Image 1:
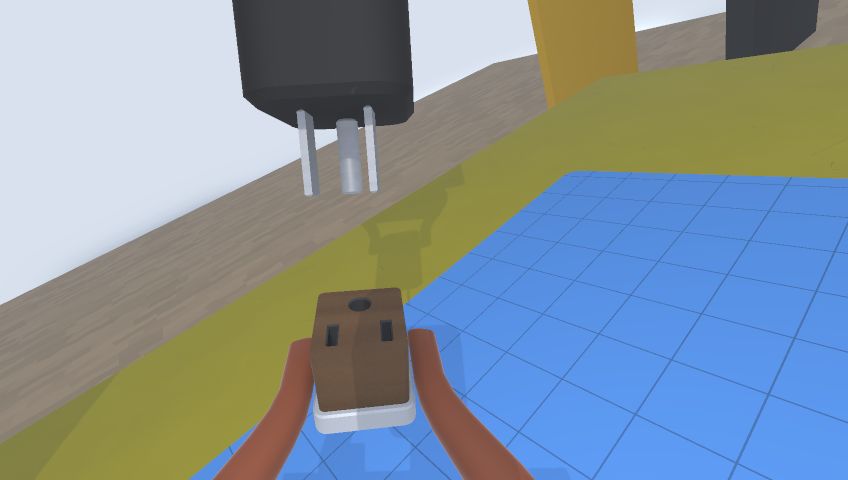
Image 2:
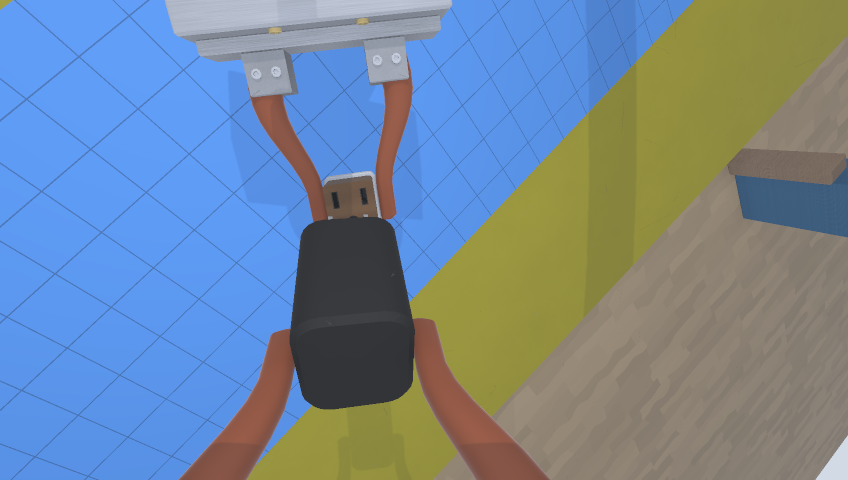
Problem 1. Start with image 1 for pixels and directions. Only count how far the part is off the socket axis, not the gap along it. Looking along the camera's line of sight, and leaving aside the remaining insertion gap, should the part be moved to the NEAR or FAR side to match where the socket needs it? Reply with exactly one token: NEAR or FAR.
NEAR
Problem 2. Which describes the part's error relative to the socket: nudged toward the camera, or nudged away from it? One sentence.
It's nudged away from the camera.
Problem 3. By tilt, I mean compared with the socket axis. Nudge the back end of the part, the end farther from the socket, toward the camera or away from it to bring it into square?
Toward the camera
